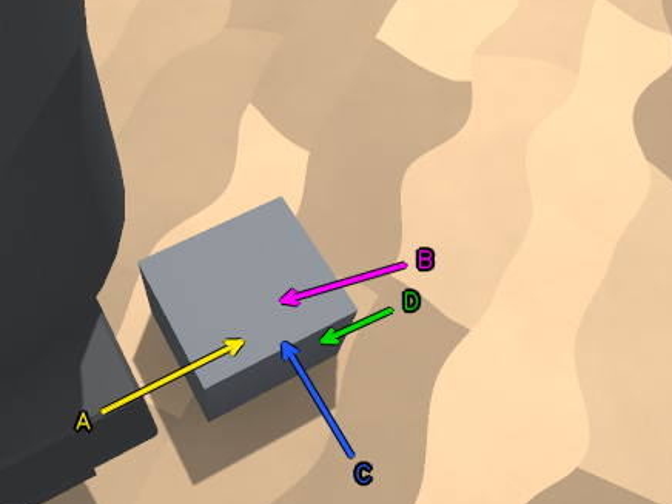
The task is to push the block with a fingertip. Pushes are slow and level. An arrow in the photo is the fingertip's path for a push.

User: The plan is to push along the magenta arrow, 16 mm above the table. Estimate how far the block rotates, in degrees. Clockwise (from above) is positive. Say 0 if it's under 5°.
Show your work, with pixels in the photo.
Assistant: The push goes from (404, 265) to (283, 300).
In the photo, it goes mostly left.
The center of mass is at (244, 311).
The push's line passes through the center of mass.
Pushing left, through the center of mass, slides it with almost no turn.
Answer: 0
